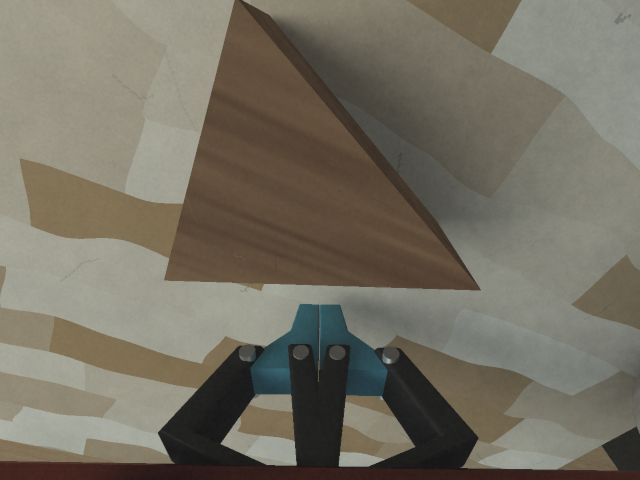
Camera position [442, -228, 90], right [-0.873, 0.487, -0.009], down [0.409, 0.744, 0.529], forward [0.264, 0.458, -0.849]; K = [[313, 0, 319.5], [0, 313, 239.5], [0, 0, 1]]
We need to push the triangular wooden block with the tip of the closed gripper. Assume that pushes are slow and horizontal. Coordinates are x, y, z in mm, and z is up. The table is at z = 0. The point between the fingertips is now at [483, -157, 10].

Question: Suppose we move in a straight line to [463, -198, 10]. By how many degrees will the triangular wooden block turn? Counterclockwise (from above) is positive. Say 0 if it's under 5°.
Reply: 0
